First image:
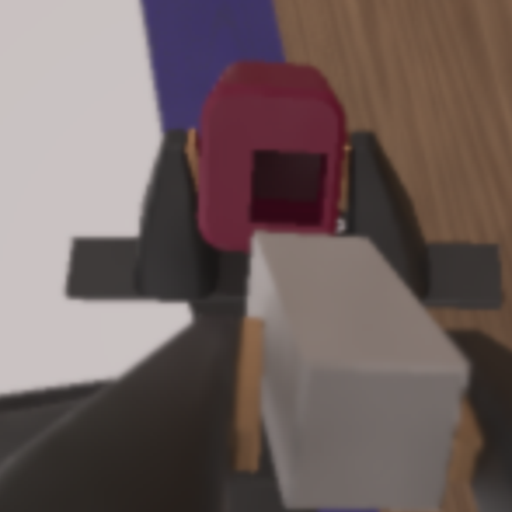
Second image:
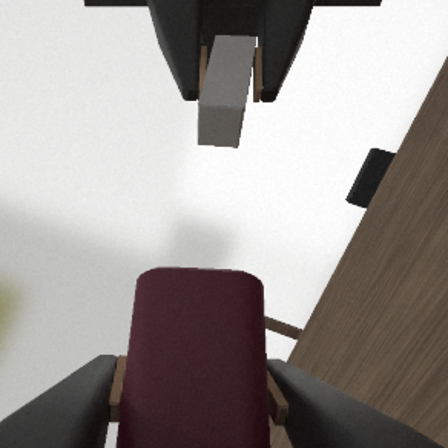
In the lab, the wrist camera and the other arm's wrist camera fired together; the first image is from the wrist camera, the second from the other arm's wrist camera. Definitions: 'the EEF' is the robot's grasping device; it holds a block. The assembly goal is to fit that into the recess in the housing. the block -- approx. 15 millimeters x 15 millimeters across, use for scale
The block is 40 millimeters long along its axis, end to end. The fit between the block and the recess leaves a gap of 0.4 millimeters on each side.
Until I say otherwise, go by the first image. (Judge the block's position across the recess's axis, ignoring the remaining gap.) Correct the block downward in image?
Yes
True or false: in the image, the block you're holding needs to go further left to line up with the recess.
True
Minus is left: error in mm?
1.1 mm
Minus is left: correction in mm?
-1.1 mm
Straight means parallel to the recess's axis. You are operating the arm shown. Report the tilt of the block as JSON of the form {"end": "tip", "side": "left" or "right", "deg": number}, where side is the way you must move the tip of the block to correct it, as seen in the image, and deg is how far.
{"end": "tip", "side": "right", "deg": 7}
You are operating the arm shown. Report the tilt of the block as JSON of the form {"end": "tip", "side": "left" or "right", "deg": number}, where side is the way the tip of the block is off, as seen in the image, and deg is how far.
{"end": "tip", "side": "left", "deg": 7}
